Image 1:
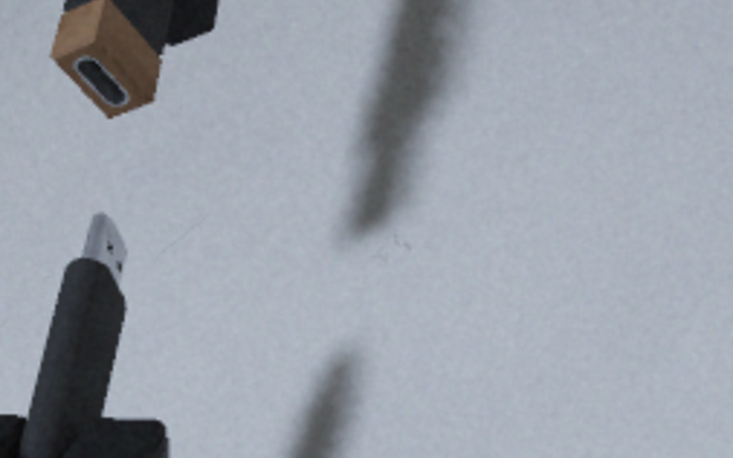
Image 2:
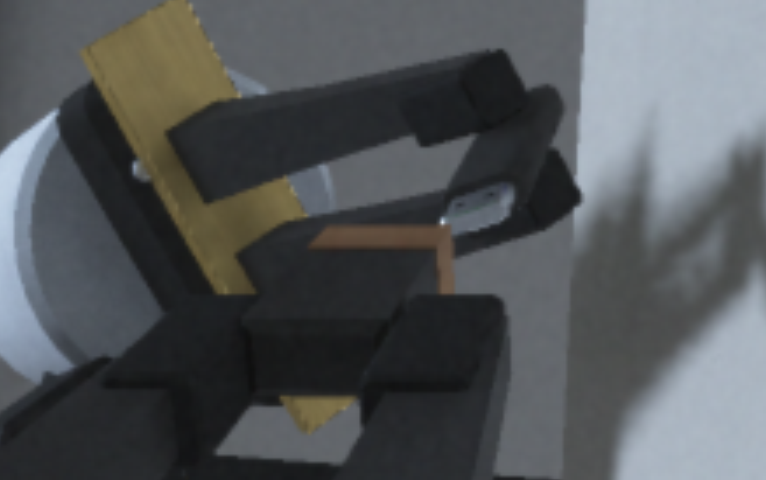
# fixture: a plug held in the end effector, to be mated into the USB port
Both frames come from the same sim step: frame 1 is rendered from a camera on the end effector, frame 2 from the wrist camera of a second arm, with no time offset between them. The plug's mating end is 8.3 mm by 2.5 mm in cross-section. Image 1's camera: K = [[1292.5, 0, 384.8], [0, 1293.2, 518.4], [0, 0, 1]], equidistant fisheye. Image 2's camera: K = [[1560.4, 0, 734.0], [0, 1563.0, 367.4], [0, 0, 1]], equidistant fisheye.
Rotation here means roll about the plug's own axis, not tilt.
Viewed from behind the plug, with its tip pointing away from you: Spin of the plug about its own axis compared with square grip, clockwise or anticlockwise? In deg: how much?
7.3° anticlockwise
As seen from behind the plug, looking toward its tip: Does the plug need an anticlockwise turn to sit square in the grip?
no
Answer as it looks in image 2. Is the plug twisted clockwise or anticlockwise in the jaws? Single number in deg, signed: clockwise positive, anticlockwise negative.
7.3
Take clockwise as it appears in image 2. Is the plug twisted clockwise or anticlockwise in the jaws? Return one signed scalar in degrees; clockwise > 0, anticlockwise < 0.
7.3
